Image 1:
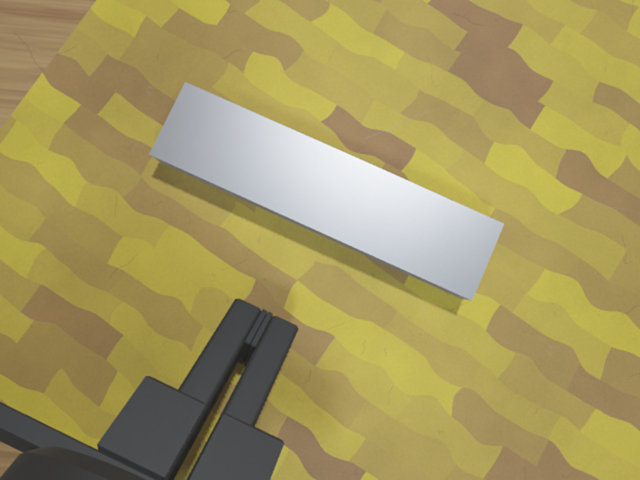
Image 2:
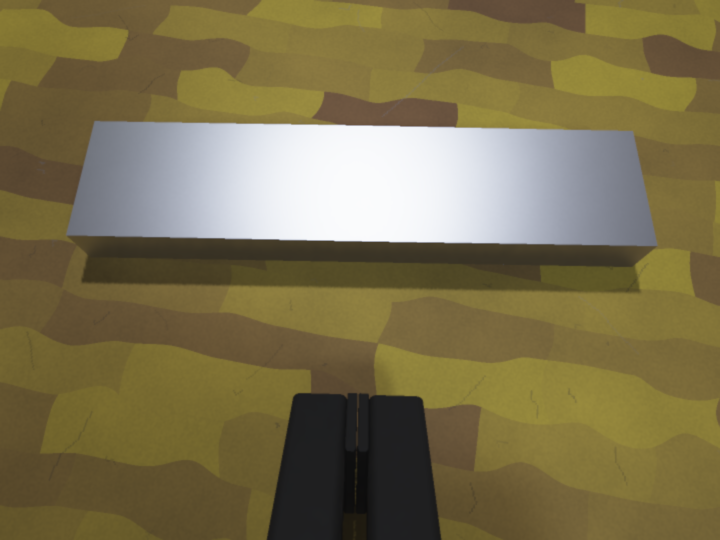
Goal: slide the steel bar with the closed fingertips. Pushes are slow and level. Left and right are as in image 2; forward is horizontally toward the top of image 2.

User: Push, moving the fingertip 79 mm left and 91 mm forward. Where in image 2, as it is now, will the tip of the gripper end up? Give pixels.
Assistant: (83, 97)

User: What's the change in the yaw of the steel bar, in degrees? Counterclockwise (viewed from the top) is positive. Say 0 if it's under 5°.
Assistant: -26

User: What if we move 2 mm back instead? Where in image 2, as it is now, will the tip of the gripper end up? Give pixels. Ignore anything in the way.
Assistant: (357, 434)
